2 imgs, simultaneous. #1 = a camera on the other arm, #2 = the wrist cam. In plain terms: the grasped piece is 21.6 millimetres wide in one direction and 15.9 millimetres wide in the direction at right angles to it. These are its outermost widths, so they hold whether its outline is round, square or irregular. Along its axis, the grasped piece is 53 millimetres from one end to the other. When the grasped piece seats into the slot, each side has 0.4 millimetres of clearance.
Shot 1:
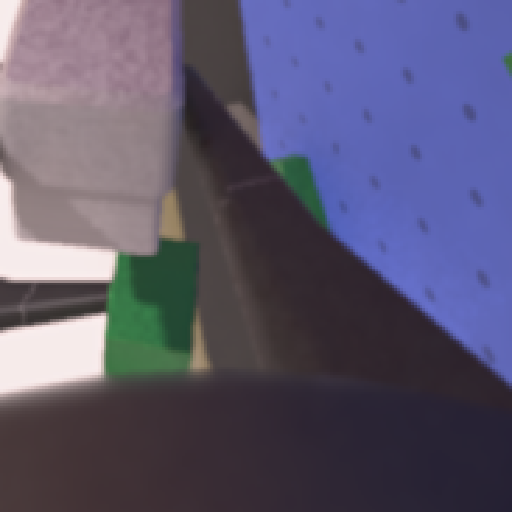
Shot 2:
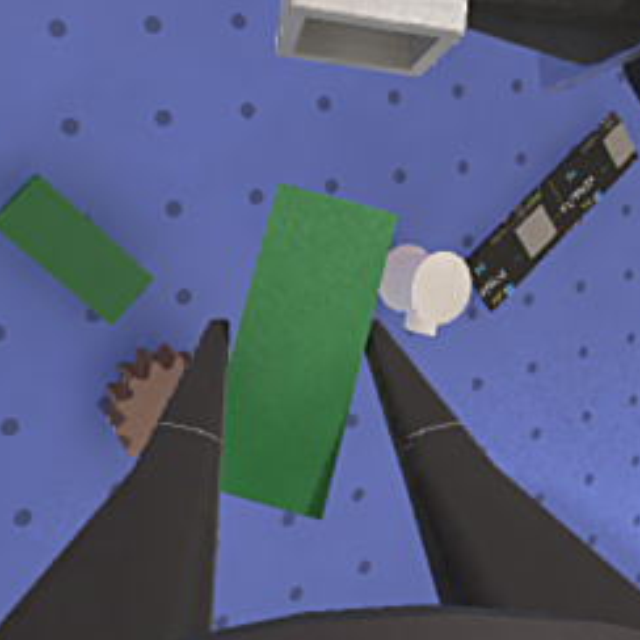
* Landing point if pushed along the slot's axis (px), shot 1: (162, 187)
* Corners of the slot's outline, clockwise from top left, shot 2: (305, 16), (441, 37), (409, 70), (291, 52)
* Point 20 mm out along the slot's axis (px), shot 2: (349, 157)
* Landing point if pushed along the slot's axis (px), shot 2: (347, 68)
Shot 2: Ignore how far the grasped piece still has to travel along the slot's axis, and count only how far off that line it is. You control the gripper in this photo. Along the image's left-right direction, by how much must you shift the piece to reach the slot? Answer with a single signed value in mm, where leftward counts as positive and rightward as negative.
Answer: -2 mm
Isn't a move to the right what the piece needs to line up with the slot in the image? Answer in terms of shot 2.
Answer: Yes
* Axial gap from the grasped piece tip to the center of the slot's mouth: 26 mm
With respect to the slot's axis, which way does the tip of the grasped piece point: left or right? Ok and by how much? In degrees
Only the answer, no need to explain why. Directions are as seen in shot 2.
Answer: 8.1° right
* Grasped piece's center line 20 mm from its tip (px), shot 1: (148, 336)
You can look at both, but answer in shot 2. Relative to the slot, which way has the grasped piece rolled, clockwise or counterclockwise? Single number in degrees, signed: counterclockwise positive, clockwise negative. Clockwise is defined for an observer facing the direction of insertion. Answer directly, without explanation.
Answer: 4.5
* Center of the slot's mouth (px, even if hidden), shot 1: (91, 179)
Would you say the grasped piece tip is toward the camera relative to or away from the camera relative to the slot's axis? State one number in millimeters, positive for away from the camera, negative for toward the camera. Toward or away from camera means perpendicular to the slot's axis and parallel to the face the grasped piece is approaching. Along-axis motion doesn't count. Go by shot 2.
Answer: 12
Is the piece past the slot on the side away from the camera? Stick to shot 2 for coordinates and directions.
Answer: Yes
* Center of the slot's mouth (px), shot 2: (361, 45)
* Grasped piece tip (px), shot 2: (332, 204)
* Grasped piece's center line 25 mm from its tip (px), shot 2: (297, 335)
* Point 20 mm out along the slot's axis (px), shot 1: (90, 255)
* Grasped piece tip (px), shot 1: (153, 287)
